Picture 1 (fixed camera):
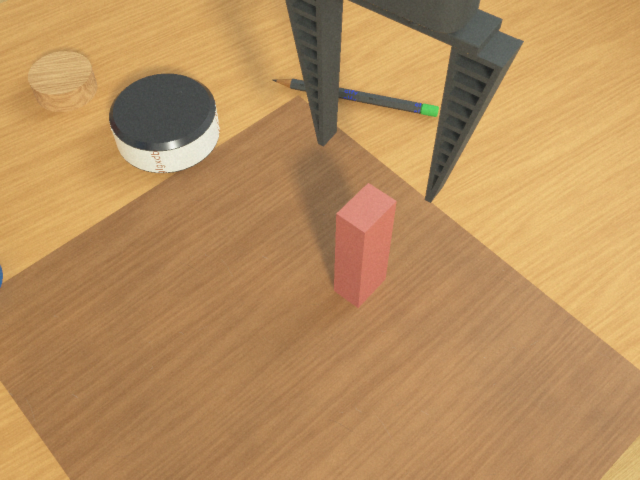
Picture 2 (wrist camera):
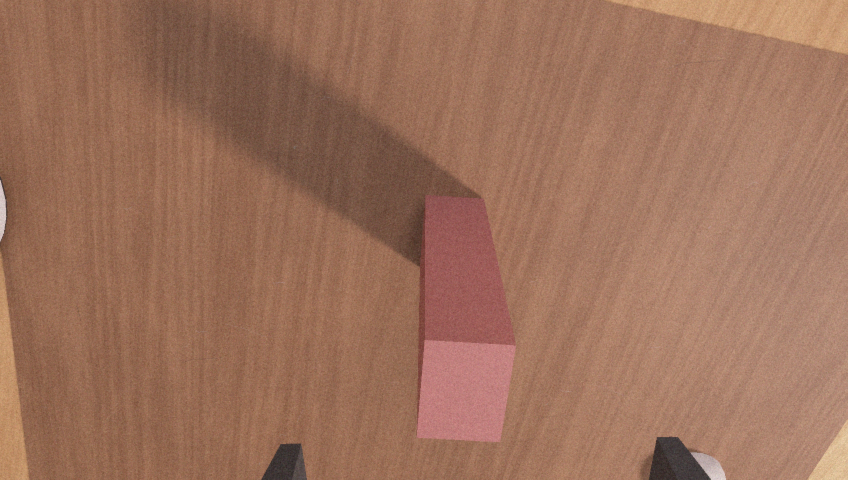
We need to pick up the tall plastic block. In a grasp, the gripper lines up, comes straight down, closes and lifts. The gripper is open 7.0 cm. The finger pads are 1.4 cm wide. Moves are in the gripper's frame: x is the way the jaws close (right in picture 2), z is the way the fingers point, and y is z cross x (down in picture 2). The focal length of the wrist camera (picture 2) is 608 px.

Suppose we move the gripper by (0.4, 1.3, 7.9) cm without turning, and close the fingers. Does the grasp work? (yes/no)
yes

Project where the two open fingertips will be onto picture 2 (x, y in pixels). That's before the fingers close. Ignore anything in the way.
(366, 309) and (579, 305)

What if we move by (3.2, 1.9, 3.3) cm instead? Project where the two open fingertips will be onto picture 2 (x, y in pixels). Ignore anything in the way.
(455, 421) and (722, 416)

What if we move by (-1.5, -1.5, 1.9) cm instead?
(244, 354) and (562, 348)

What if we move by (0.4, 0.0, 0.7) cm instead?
(328, 442) and (657, 436)
